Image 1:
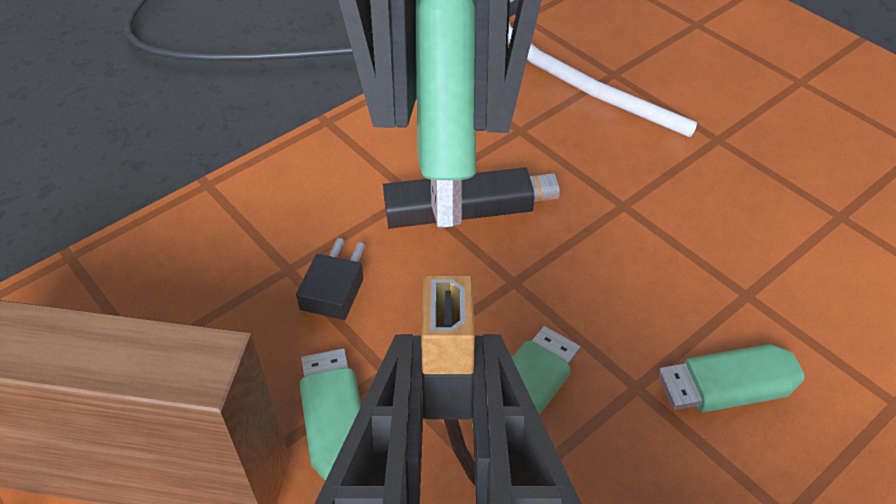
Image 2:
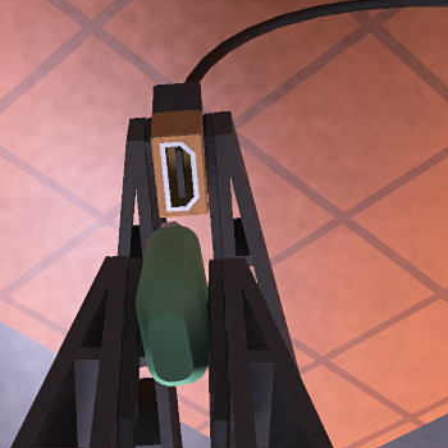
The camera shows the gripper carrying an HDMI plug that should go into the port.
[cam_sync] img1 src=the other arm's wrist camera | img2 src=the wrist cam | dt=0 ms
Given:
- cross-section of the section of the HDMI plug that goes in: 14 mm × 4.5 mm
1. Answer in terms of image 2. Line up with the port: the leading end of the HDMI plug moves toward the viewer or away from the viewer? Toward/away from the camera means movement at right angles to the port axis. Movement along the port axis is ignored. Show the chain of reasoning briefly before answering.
Image 2: tip at (179, 256), port at (180, 176)
Image 1: tip at (446, 216), port at (447, 304)
Let g be the gap along the axis, d the offset away from image 2's camera, and s the offset to the right in image 2
s ≈ 0.0 mm
In image 2 it looks 14.9 mm out along the axis: 0.52 g + 0.86 d = 14.9
In image 1 it looks 16.4 mm out along the axis: 0.77 g - 0.63 d - 0.05 s = 16.4
Solving: g = 23.7 mm, d = 3.0 mm
=> toward
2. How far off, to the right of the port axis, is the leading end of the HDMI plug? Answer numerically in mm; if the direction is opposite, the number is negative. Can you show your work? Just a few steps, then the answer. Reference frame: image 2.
Tip at (179, 256), port at (180, 176)
Gap along the axis ≈ 23.7 mm
Pushed straight in, it lands at (180, 189)
Its miss has a component of 0.0 px to the left
Scale that way ≈ 4.85 px/mm
Offset = 0.0 / 4.85 = 0.0 mm
=> 0.0
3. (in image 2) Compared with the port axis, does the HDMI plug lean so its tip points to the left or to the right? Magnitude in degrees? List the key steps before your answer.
Tip at (179, 256)
30 mm back along its center line: (173, 315)
If it were straight, that would be at (179, 360)
The difference has a component of 5.9 px to the left
At about 6.1 px/mm, that's 5.9 / 6.1 = 1.0 mm
Its tail end leans asin(1.0 / 30) = 2° that way, so its tip points to the right
=> 2° right
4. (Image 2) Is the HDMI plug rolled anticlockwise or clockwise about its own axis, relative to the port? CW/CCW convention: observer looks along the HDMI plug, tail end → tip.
anticlockwise
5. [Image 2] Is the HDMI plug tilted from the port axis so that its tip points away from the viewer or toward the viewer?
away
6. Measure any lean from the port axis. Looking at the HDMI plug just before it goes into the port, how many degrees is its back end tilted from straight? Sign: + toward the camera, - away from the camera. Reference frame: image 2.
+17°
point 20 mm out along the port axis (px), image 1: (447, 223)
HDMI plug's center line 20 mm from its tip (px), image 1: (445, 108)
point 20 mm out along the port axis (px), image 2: (180, 231)
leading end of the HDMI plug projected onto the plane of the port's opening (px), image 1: (446, 314)
